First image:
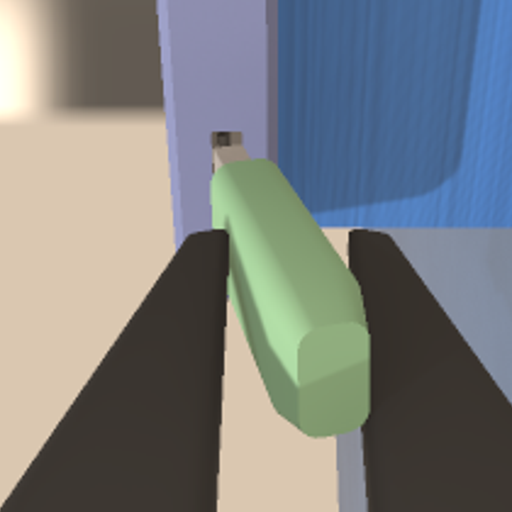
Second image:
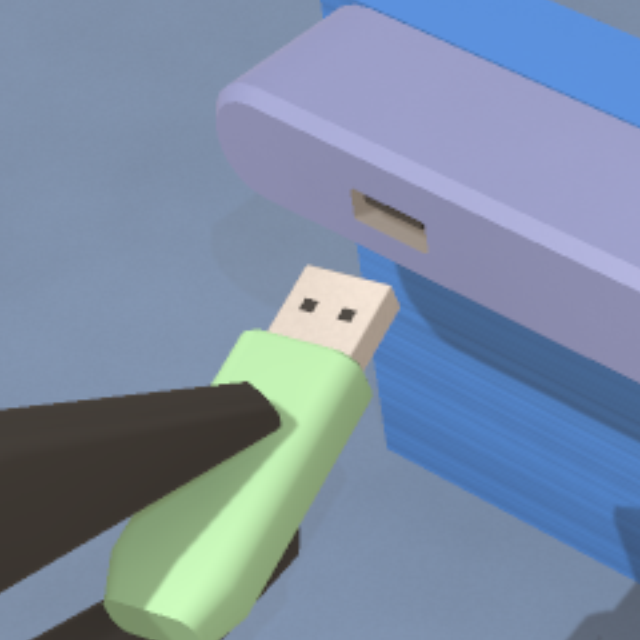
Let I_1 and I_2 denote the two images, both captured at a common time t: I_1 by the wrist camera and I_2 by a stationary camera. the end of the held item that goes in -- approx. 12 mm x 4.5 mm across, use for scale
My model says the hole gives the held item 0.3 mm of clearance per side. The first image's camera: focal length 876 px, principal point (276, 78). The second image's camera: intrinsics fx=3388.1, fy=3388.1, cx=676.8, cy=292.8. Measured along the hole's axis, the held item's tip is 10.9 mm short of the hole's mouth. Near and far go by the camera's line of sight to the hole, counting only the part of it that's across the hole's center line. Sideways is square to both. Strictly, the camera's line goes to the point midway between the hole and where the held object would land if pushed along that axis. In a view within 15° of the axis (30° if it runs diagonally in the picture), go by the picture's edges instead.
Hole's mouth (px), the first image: (227, 163)
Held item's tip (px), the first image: (229, 182)
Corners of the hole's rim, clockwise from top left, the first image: (210, 131), (242, 131), (243, 193), (213, 193)
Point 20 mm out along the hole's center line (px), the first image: (220, 244)
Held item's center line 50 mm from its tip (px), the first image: (332, 377)
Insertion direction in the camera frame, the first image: [0.00, -0.50, 0.87]
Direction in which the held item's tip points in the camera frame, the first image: [-0.25, -0.27, 0.93]
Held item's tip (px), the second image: (354, 285)
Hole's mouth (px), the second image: (389, 221)
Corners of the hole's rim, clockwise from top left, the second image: (349, 187), (424, 223), (428, 255), (354, 218)
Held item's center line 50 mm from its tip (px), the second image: (156, 622)
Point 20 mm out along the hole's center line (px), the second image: (275, 306)
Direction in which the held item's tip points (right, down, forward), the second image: [0.40, -0.77, 0.50]
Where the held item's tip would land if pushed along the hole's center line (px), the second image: (414, 239)
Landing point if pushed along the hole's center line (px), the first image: (232, 142)
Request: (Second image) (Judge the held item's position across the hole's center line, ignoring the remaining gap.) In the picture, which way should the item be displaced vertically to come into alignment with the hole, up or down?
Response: Up
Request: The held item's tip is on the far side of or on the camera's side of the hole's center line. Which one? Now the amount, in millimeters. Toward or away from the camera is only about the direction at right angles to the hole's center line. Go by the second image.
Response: Camera's side, 2.2 mm
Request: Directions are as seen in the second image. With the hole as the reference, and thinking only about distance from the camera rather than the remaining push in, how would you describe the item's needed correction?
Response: Further from the camera
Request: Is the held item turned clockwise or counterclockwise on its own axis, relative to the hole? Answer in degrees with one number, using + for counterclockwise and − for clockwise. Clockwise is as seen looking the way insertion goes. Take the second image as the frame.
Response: 0.0
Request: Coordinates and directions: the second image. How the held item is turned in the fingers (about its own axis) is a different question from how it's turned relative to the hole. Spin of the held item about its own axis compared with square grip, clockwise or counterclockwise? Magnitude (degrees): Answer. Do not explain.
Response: Counterclockwise, 1.7 deg
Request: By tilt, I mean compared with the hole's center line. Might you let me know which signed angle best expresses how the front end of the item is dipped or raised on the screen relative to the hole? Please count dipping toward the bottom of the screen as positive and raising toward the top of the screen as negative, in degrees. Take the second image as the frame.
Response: -19.7°
